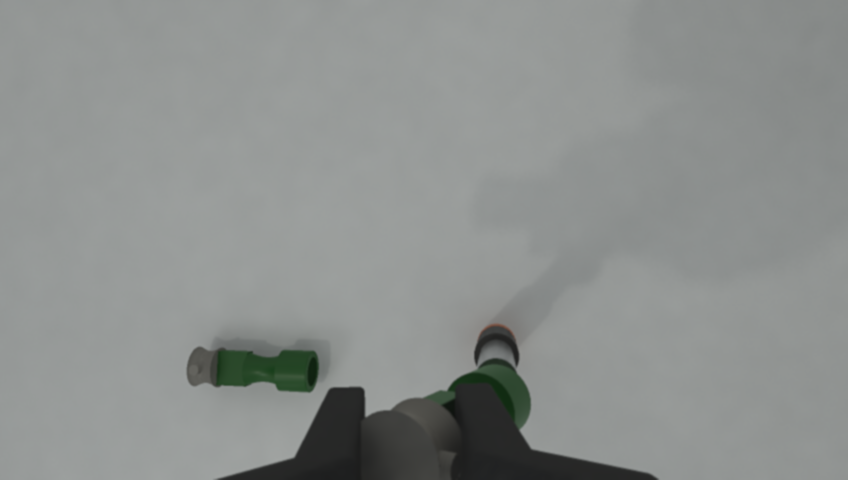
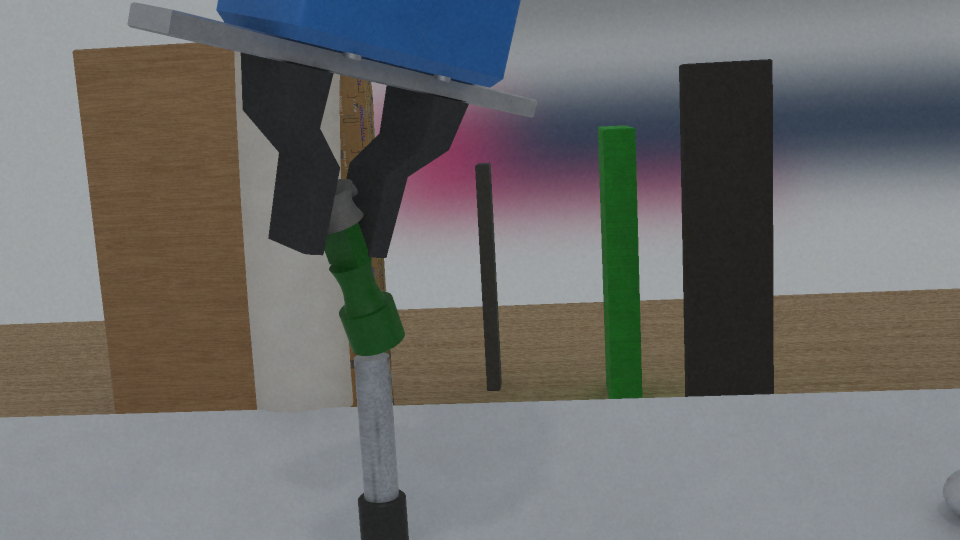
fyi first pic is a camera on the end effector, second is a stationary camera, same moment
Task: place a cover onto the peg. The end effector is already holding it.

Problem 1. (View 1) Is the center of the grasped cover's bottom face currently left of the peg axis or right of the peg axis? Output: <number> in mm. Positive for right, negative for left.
0
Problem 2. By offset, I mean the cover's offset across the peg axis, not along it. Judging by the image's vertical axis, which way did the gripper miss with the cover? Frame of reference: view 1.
Down
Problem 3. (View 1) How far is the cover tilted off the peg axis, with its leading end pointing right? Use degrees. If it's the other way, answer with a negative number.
19
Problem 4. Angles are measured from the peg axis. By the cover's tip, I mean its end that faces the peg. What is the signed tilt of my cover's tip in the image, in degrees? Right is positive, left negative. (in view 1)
19°
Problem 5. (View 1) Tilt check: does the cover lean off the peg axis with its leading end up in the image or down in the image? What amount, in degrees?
0°
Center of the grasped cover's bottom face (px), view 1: [497, 399]
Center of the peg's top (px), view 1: [496, 380]
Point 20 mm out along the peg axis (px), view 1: [496, 396]
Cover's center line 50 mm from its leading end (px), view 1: [395, 461]
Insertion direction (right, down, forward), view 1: [0.13, 0.08, 0.99]
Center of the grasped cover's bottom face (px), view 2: [378, 341]
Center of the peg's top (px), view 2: [371, 356]
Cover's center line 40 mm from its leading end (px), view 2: [337, 225]
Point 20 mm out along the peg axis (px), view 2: [366, 294]
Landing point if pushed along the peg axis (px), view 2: [380, 358]
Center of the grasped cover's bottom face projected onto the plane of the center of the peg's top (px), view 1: [497, 395]
